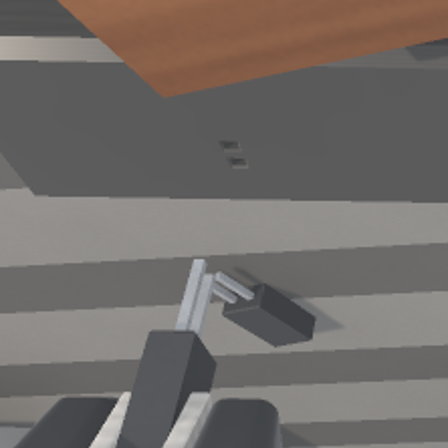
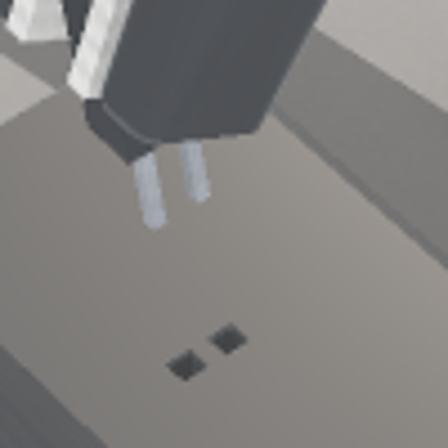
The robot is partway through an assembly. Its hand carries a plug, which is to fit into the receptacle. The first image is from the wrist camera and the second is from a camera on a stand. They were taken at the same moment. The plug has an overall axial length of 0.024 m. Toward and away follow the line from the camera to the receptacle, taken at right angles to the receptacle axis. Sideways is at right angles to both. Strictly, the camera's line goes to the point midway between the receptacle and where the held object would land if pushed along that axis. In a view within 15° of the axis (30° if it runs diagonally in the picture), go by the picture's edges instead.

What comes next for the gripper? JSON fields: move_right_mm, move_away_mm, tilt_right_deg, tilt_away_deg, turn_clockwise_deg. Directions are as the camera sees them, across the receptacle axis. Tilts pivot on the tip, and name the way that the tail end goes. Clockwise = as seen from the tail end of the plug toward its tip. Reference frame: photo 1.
{"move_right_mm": -0.1, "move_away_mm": -0.2, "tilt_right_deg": 0, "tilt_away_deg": 0, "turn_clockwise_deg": 0}
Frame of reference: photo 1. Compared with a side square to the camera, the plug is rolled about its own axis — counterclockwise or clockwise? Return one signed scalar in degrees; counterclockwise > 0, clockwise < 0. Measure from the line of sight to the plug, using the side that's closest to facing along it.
21.4
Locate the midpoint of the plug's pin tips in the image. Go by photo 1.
x=205, y=269
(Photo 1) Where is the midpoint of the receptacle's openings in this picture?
x=234, y=155
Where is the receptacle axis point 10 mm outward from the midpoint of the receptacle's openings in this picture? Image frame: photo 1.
x=214, y=230
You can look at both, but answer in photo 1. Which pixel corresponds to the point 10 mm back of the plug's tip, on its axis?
x=181, y=358
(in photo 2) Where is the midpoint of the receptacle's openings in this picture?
x=207, y=352
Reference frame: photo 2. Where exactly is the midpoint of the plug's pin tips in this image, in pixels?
x=177, y=209
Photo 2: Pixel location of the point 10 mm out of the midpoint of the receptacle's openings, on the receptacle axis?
x=188, y=254
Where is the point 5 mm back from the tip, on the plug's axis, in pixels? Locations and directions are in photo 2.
x=167, y=157
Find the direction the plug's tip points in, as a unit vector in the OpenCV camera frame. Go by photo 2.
[-0.02, 0.62, 0.79]
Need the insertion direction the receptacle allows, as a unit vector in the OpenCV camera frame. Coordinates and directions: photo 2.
[-0.02, 0.62, 0.79]
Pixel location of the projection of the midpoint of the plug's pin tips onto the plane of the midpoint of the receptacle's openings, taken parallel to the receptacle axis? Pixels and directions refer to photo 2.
x=205, y=353
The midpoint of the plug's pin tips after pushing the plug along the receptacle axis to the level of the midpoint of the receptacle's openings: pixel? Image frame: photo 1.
x=234, y=155
